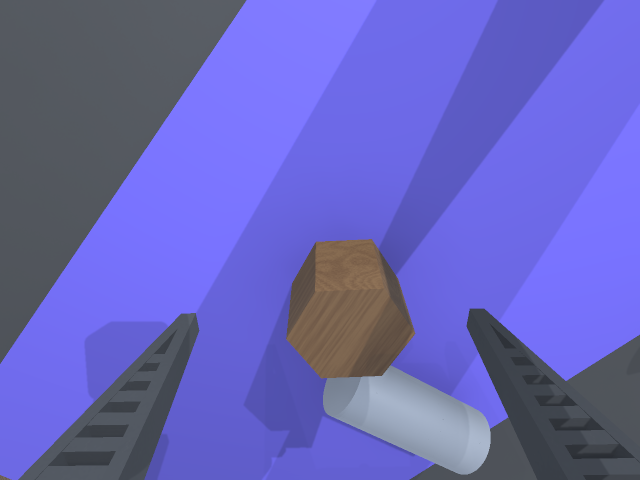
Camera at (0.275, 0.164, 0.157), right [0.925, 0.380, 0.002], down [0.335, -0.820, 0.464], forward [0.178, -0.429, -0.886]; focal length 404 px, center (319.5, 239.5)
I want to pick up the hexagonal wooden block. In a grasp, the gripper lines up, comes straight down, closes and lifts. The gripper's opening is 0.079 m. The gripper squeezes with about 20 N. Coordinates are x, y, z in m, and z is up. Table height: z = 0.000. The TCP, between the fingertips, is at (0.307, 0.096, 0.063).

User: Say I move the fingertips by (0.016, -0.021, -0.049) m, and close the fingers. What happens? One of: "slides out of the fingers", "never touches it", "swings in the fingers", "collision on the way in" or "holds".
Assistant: holds

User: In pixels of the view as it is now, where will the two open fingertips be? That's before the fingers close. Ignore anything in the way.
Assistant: (252, 294) and (436, 291)

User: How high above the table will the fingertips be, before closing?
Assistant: 0.014 m

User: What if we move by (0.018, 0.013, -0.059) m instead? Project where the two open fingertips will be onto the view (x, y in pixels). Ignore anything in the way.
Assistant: (285, 221) and (476, 218)

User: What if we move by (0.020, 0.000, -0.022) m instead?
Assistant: (271, 298) and (497, 295)
